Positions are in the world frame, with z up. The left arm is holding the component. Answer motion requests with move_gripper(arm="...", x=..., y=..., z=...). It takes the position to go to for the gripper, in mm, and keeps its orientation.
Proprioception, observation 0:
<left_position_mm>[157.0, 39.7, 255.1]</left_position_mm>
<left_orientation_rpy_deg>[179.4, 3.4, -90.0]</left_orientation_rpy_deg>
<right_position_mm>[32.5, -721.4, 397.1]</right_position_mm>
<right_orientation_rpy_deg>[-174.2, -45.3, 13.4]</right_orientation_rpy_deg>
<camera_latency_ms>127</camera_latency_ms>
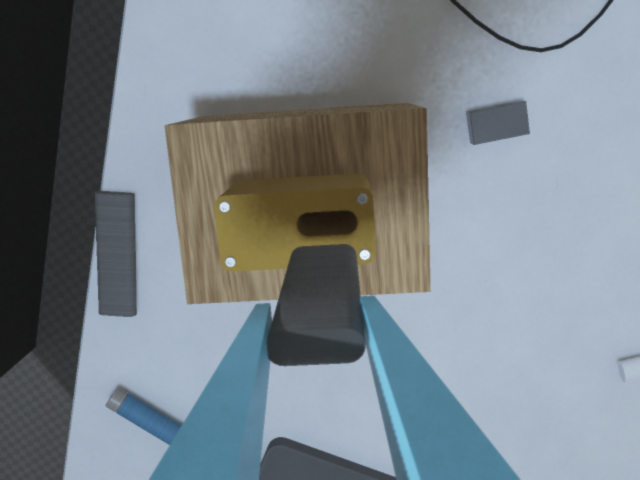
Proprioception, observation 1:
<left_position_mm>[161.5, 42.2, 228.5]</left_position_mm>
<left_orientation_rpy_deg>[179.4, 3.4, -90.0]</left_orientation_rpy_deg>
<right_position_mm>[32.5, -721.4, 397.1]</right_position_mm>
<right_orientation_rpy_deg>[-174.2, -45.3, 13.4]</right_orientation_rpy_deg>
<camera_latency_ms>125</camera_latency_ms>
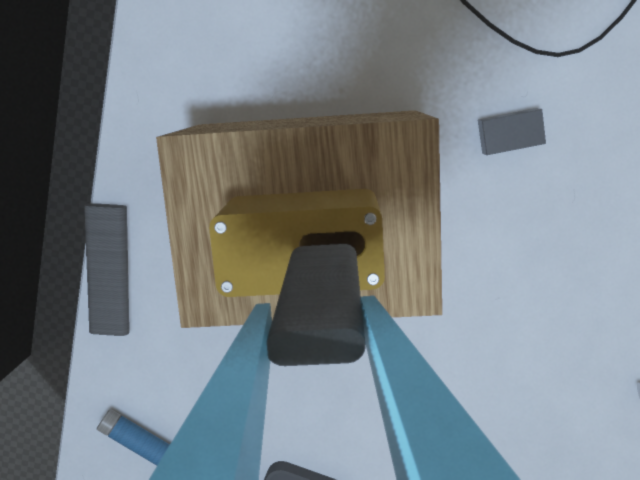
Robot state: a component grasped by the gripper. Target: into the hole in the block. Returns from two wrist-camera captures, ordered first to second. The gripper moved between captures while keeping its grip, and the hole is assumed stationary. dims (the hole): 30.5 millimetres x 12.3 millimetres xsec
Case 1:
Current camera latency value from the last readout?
125 ms
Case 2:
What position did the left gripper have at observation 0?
[157.0, 39.7, 255.1]
